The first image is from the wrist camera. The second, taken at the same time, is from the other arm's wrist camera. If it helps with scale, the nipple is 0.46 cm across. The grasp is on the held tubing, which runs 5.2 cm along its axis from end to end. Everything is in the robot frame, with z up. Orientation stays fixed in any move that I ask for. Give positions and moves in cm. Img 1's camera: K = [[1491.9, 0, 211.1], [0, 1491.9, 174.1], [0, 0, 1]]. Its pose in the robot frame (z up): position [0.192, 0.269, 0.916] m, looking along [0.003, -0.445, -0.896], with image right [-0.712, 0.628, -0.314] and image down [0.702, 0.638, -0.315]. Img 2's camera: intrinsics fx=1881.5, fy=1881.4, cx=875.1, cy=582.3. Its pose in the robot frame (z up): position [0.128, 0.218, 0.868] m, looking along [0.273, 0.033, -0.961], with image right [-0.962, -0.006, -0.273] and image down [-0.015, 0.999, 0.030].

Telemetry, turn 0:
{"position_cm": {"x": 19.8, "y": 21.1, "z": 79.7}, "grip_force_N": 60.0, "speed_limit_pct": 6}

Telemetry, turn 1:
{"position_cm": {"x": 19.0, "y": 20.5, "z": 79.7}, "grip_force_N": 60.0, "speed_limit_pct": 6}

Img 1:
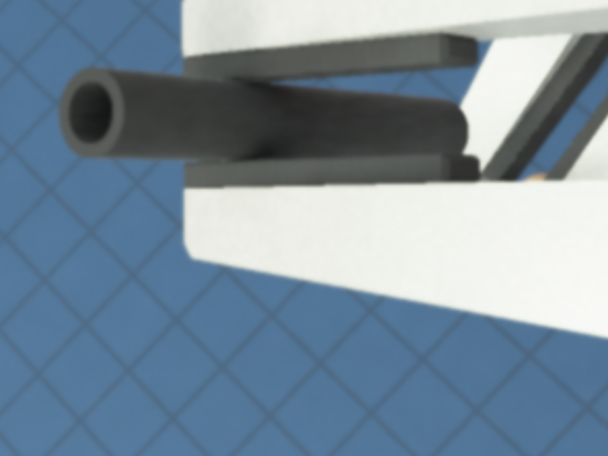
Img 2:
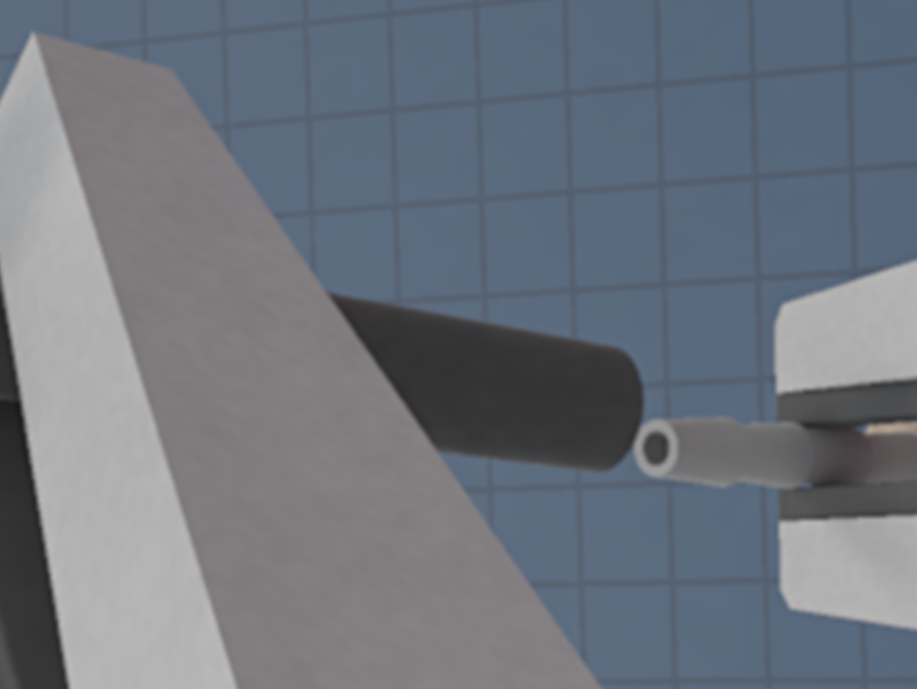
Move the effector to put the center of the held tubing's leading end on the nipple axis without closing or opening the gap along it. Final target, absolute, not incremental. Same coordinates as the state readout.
{"x": 19.6, "y": 20.7, "z": 79.5}
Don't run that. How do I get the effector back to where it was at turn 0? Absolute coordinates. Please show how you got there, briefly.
Now at {"x": 19.0, "y": 20.5, "z": 79.7}
Move by {"x": 0.8, "y": 0.6, "z": 0.0}
x: 19.0 + 0.8 = 19.8
y: 20.5 + 0.6 = 21.1
z: 79.7 + 0.0 = 79.7
Answer: {"x": 19.8, "y": 21.1, "z": 79.7}
